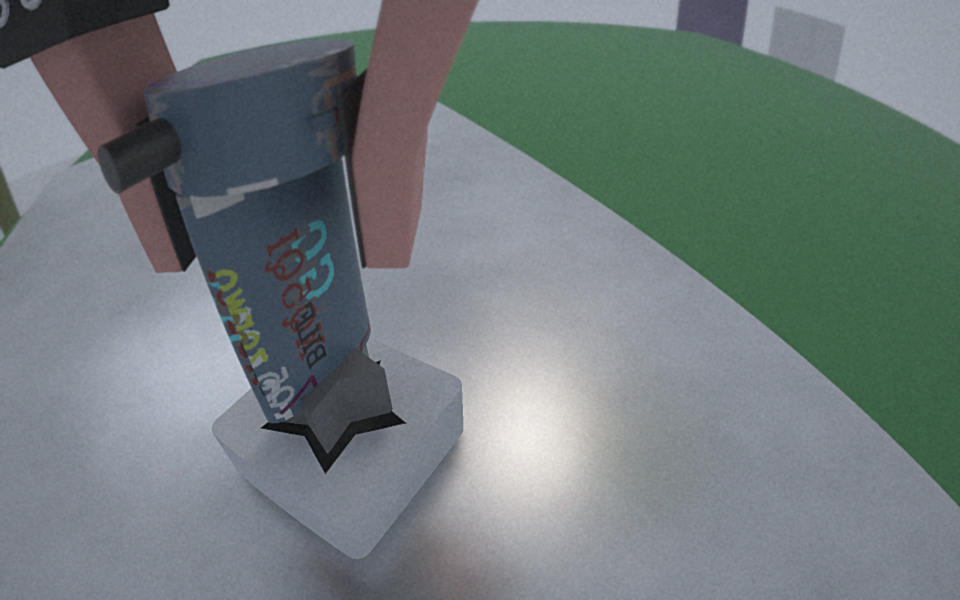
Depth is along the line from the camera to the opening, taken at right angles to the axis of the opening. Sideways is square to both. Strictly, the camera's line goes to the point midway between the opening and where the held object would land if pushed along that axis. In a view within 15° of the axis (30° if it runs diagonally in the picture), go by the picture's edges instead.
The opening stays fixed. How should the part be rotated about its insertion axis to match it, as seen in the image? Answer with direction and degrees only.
clockwise 3 degrees

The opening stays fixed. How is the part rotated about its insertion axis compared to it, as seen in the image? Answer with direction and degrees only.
counterclockwise 3 degrees

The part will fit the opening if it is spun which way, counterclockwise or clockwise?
clockwise
